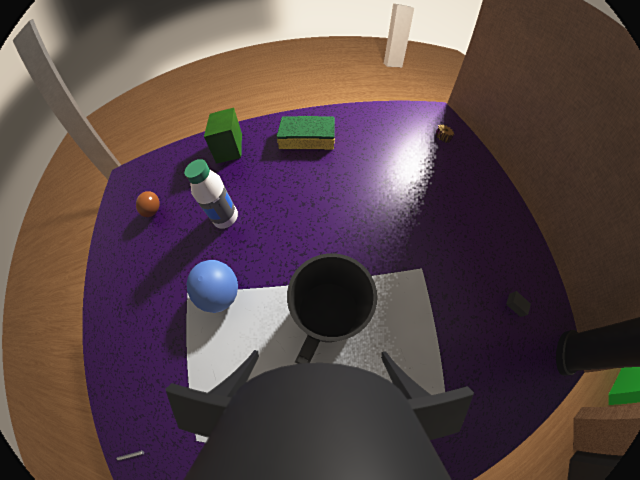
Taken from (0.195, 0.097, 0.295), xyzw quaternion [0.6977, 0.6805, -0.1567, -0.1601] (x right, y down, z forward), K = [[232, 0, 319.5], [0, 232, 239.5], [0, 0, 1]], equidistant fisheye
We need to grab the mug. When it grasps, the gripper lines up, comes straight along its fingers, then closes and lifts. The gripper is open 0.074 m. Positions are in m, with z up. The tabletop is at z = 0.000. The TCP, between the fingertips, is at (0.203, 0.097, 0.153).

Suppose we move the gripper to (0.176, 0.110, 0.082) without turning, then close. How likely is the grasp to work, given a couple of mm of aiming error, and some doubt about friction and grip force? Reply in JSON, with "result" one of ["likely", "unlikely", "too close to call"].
{"result": "too close to call"}

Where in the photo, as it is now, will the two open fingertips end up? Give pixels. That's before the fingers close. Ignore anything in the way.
(293, 322) and (374, 322)

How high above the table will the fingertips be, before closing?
0.082 m

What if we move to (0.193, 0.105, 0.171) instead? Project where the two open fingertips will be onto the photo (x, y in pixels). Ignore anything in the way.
(266, 336) and (403, 335)

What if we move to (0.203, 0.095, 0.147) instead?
(257, 353) and (376, 354)

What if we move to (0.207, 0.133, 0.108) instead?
(319, 357) and (410, 353)

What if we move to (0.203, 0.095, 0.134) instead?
(262, 352) and (371, 354)

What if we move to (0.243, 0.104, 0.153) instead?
(272, 416) and (395, 414)

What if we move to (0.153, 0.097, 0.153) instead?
(261, 276) and (375, 277)

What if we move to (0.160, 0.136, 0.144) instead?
(322, 289) and (425, 287)

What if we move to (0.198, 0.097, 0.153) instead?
(258, 346) and (381, 347)
